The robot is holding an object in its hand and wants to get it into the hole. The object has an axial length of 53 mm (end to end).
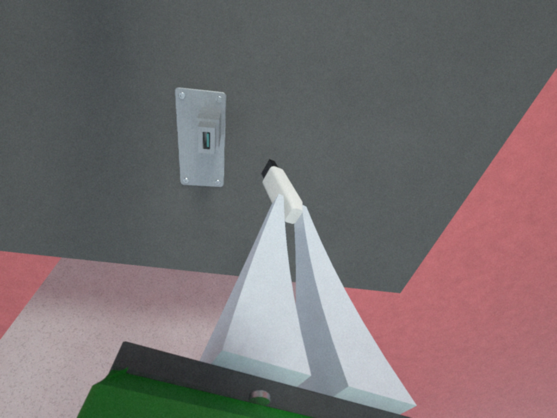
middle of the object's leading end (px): [267, 167]
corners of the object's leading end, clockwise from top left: [269, 158], [274, 160], [266, 175], [260, 173]
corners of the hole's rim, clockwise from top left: [202, 131], [210, 132], [210, 149], [202, 148]
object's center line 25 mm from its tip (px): [278, 187]
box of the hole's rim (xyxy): [202, 131, 210, 149]
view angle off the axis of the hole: 21°
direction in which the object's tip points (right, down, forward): [-0.29, -0.60, 0.75]
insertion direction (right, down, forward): [-0.10, -0.55, 0.83]
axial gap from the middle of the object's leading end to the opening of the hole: 25.4 mm
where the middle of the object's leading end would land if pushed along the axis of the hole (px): [265, 152]
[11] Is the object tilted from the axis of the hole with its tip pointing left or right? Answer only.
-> left
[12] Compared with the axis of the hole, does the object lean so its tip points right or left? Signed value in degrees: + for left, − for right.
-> 11
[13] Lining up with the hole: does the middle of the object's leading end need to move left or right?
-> left
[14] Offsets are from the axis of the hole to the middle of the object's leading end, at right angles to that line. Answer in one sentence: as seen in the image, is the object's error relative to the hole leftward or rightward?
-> Its error is rightward.
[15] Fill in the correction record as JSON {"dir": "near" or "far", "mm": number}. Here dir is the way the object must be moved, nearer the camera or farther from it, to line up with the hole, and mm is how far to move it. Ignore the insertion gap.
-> {"dir": "near", "mm": 5.8}
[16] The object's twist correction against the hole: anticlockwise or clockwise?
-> The twist correction is anticlockwise.
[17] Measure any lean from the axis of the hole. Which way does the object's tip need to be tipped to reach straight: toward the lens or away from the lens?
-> Away from the lens, by 4°.
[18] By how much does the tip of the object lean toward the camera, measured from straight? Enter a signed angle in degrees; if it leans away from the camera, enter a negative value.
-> 4°
